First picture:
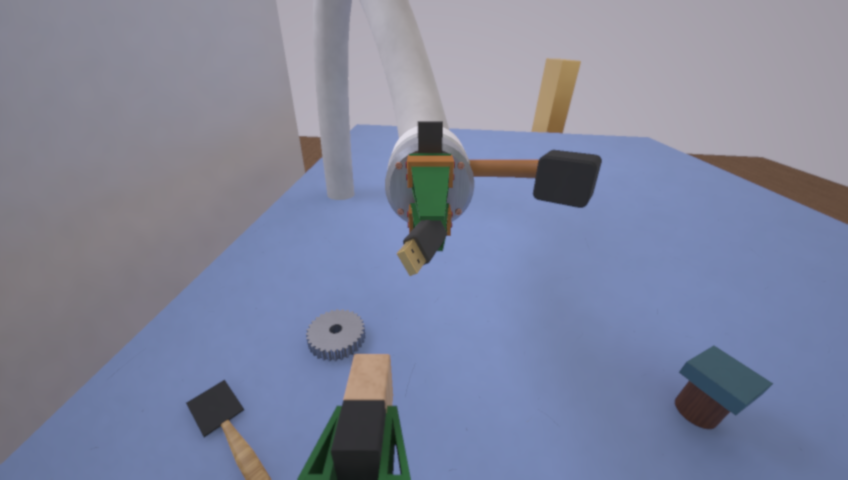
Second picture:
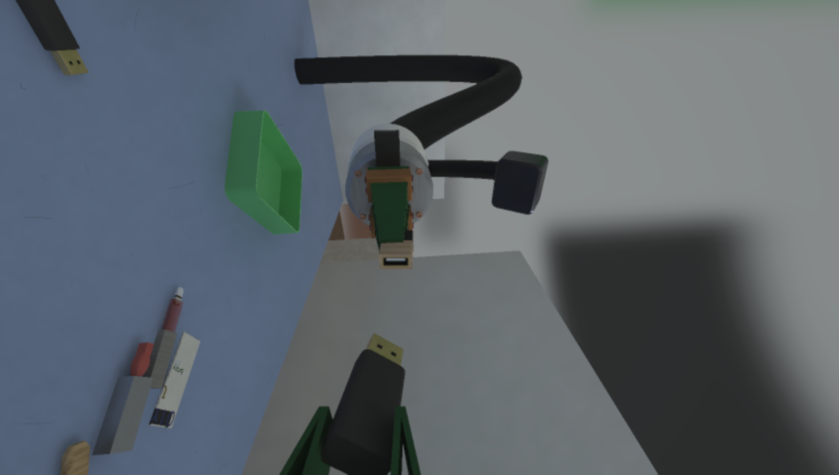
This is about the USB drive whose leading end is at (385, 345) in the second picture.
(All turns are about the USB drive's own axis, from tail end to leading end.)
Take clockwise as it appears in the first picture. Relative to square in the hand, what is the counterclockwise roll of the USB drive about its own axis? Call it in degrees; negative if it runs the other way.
31

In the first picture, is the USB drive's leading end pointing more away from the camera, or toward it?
Toward

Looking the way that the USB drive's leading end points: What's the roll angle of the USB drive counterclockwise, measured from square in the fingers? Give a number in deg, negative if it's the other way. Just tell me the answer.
-31
